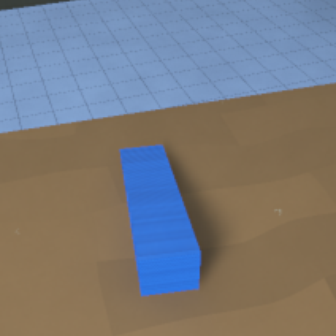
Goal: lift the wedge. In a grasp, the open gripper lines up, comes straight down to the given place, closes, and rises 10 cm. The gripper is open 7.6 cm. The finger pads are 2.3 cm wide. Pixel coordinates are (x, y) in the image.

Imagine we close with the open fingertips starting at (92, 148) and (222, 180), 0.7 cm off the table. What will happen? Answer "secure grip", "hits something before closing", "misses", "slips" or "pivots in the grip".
slips
